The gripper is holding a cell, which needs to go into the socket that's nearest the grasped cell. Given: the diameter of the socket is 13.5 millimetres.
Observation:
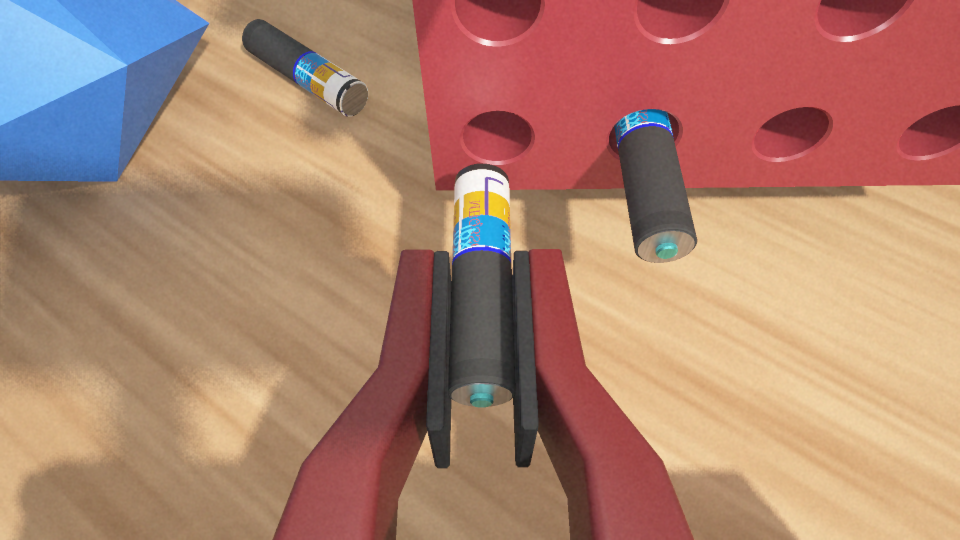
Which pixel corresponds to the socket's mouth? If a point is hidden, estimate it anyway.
(497, 139)
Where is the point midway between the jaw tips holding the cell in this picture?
(481, 280)
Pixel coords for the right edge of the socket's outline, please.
(531, 138)
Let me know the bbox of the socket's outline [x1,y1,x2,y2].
[463, 113, 531, 162]
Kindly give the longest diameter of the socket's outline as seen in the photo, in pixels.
69 px
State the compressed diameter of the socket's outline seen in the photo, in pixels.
50 px
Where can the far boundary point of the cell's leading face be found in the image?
(482, 197)
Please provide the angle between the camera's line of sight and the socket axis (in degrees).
45°
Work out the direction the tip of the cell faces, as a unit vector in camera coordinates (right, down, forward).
[0.00, -0.84, 0.54]
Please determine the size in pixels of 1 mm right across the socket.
5.1
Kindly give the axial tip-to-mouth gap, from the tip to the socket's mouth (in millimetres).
7.3 mm
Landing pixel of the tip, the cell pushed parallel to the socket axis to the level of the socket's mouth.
(481, 152)
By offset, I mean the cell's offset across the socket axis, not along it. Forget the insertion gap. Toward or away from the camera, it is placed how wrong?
Too far away from the camera
